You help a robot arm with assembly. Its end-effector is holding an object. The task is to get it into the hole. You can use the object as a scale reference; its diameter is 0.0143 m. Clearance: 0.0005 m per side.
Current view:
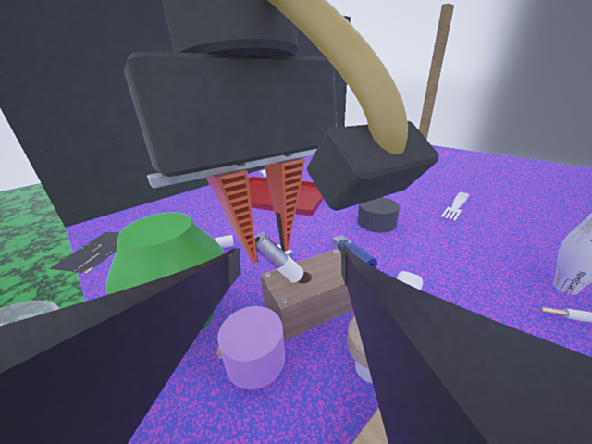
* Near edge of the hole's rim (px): [303, 283]
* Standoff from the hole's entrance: 5.4 mm
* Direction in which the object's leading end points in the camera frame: [0.59, 0.65, 0.48]
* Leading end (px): [296, 275]
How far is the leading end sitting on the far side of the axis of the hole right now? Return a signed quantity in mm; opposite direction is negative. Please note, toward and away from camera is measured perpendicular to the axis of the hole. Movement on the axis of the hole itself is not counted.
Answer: -3.5
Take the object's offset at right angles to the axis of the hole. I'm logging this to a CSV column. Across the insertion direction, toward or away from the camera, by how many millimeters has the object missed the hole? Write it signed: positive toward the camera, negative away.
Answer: 3.5
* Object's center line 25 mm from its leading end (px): [278, 258]
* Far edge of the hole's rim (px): [302, 271]
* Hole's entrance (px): [303, 277]
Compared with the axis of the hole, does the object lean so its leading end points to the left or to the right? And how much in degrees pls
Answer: 34° right
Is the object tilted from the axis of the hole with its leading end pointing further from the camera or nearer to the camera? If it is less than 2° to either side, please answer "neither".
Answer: Further
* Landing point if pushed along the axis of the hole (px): [296, 280]
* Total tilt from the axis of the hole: 35°
